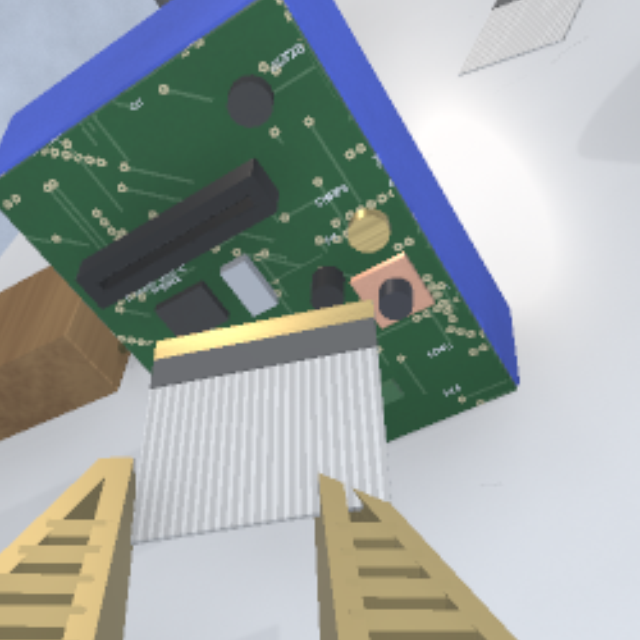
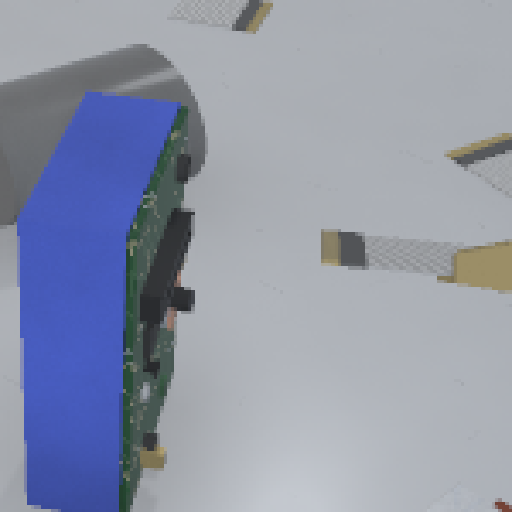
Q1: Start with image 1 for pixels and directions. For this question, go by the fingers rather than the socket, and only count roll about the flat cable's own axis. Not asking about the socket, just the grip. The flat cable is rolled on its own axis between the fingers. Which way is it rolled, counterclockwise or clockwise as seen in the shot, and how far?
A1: Counterclockwise, 15°
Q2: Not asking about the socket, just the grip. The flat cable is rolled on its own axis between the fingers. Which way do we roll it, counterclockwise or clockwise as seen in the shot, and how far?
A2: Clockwise, 15°
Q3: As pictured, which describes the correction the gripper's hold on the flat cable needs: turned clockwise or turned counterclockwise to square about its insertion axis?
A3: It needs to be turned clockwise.
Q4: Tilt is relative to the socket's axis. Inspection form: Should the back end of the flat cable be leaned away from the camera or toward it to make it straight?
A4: The back end should be leaned 3° away from the camera.
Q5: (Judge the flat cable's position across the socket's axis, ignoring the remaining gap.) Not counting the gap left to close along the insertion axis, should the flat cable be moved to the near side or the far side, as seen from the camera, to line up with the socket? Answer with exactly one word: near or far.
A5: far
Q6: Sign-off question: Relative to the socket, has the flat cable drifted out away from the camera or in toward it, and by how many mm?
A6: In toward the camera, 11.8 mm
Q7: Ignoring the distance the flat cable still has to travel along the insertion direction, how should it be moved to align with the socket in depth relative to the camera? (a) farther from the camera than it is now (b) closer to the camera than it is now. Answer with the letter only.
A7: a
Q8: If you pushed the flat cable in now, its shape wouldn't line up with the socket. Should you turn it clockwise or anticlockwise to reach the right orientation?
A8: Turn it anticlockwise.
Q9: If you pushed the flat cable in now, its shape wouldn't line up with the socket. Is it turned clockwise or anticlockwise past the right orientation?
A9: It's turned clockwise past it.
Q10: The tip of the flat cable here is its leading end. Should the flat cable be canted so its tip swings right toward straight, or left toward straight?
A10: Right
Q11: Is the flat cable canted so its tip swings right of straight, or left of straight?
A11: Left
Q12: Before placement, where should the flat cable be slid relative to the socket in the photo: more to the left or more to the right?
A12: It should be slid more to the left.
